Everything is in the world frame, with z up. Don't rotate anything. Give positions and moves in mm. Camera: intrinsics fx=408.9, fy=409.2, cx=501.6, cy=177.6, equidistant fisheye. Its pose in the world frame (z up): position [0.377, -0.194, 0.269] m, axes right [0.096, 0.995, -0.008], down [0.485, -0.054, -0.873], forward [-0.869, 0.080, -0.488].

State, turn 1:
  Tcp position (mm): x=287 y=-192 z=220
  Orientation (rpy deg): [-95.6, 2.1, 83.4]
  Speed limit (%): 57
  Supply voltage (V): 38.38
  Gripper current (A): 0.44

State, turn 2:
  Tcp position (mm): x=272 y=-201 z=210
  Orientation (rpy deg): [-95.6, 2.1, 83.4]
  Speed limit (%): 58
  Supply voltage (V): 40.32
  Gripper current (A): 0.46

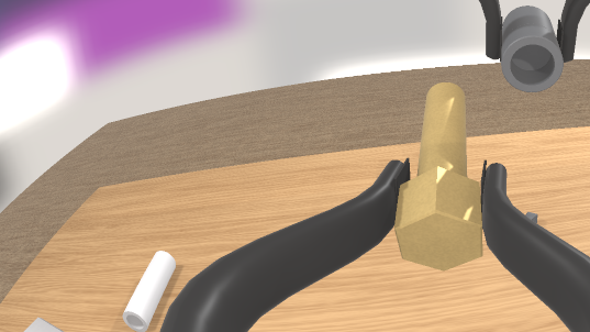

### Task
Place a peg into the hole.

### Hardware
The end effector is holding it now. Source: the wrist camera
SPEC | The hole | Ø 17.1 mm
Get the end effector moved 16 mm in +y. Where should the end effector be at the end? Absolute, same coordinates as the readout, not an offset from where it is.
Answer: x=272 y=-185 z=210

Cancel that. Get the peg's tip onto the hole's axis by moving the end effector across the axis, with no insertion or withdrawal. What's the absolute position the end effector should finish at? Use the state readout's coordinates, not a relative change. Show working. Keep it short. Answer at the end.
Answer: Now at x=272 y=-201 z=210
Move by x=5 y=32 z=10
x: 272 + 5 = 277
y: -201 + 32 = -169
z: 210 + 10 = 220
Answer: x=277 y=-169 z=220

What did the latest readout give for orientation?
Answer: [-95.6, 2.1, 83.4]

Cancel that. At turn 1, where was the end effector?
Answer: x=287 y=-192 z=220
